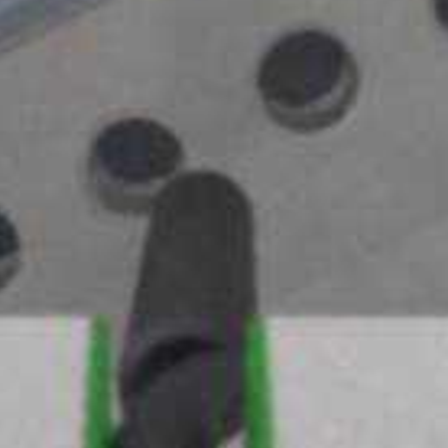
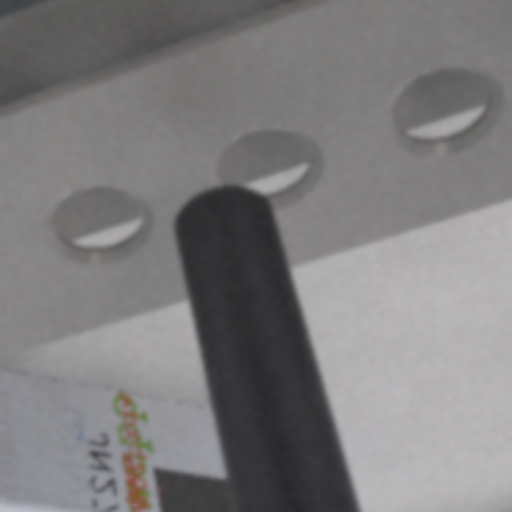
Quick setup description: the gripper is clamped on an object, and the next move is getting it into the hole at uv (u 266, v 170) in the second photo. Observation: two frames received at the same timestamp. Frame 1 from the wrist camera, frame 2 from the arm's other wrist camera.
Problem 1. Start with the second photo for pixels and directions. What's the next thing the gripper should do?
Move the object 5 mm right and 4 mm farther from the camera. Then push it straight in.
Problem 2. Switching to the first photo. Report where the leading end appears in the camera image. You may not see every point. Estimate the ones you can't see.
(202, 219)
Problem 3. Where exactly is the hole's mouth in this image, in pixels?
(136, 170)
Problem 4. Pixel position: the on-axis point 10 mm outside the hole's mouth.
(134, 192)
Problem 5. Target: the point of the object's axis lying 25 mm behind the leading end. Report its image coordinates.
(196, 292)
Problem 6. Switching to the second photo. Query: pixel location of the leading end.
(222, 214)
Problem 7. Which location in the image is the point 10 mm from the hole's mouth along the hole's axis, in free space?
(283, 238)
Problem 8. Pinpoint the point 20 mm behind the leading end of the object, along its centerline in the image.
(262, 376)
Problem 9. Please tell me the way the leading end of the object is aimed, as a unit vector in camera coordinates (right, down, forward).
[-0.06, -0.64, 0.76]
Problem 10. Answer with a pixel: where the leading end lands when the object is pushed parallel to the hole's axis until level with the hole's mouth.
(208, 150)
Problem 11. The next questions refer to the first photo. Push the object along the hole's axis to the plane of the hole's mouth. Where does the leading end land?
(200, 196)
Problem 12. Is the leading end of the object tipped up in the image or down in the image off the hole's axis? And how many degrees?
0°
